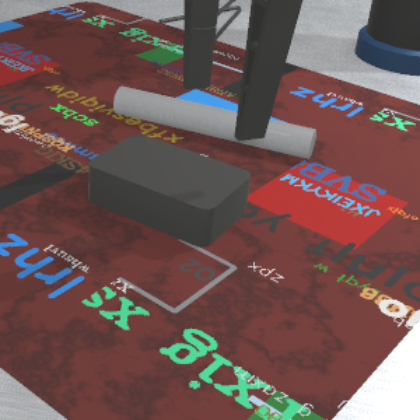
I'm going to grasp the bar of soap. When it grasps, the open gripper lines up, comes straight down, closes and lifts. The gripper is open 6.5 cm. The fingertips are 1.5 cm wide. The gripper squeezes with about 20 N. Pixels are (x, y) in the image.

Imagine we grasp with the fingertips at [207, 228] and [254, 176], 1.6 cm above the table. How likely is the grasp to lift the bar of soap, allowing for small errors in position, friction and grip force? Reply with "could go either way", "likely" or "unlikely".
likely
